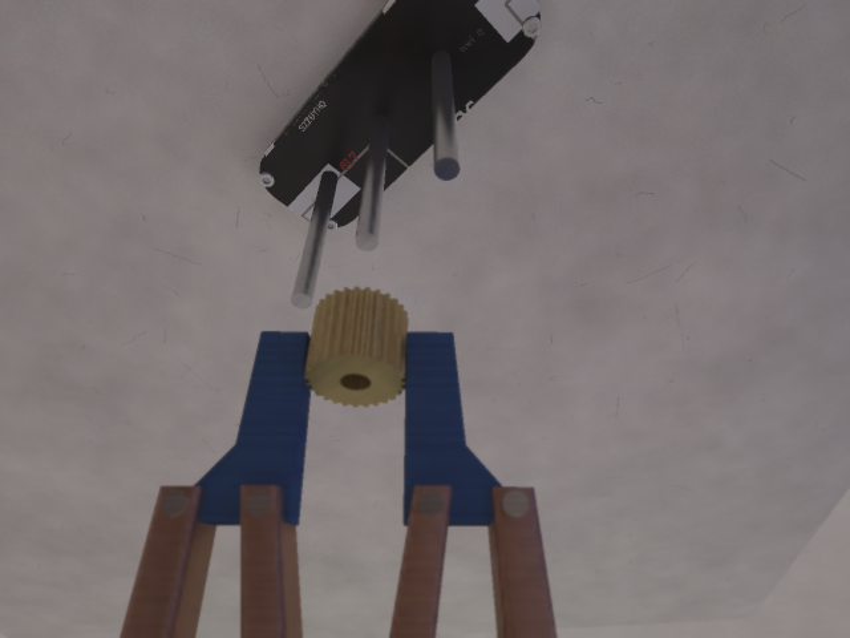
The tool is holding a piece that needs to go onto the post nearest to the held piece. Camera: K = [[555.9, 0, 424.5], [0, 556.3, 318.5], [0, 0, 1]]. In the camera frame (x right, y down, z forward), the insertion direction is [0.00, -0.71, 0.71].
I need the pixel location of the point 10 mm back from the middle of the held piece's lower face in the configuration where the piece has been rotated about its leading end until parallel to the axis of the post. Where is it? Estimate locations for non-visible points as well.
(358, 350)
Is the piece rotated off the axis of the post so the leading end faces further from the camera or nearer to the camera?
Nearer
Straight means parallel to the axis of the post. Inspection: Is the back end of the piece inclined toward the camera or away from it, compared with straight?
The back end is inclined 7° away from the camera.
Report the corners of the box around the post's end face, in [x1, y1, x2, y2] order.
[354, 232, 378, 251]
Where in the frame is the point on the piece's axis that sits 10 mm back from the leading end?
(358, 354)
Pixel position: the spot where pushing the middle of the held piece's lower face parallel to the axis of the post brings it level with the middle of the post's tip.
(369, 254)
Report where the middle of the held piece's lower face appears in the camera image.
(361, 317)
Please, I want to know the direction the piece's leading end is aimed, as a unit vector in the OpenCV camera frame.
[0.01, -0.79, 0.62]
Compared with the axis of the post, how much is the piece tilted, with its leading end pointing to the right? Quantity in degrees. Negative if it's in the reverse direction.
-1
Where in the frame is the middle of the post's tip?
(366, 242)
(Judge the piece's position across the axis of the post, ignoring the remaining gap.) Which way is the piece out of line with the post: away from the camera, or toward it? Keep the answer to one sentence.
It is out of line away from the camera.
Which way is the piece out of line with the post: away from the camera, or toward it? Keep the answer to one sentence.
It is out of line away from the camera.
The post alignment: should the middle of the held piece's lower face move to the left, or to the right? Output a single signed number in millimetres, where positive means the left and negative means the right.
0.9
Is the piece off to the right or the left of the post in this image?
The right
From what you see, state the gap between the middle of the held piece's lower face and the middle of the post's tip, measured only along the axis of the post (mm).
22.1
